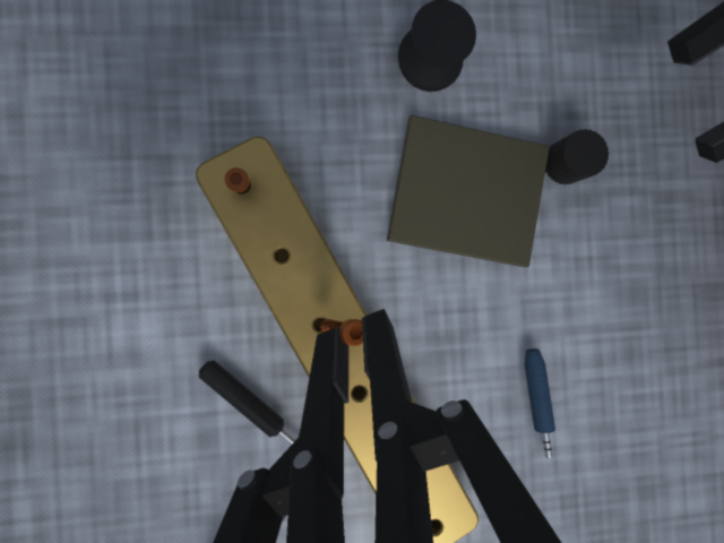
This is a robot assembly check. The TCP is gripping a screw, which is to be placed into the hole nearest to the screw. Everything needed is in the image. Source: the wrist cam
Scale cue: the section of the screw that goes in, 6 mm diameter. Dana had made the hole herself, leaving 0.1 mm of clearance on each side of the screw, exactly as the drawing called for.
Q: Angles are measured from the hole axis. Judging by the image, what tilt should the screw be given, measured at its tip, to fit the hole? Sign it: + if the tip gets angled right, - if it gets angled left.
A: 19°
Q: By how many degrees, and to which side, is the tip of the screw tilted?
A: 19° to the left
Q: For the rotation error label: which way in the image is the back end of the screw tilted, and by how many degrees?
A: Right, 19°
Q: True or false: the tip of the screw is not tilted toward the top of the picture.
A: True
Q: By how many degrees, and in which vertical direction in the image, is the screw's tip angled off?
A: 2° down
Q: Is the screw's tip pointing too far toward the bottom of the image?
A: Yes
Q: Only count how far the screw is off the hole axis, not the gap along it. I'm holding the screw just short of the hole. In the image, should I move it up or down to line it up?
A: down
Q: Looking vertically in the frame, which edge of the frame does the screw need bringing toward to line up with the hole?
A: The bottom edge
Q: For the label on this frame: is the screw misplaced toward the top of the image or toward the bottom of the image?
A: Top
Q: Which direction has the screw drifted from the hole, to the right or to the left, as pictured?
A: It has drifted to the right.
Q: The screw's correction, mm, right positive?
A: -2.7 mm
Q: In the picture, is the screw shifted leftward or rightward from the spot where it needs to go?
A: It's shifted rightward.
